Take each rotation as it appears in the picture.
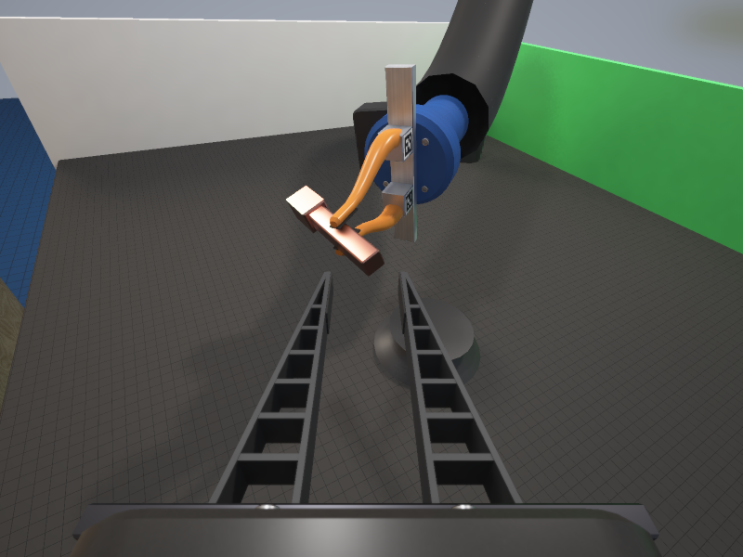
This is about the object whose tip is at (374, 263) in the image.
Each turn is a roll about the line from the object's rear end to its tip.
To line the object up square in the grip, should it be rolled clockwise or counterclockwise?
Clockwise
